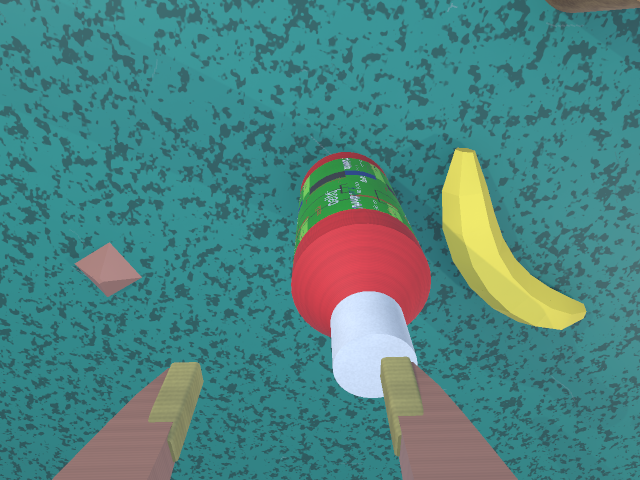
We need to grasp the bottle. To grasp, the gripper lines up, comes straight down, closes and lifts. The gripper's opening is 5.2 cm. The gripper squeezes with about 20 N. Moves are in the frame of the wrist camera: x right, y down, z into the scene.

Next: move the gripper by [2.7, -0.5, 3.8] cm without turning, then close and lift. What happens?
It's held firmly, and lifts cleanly.
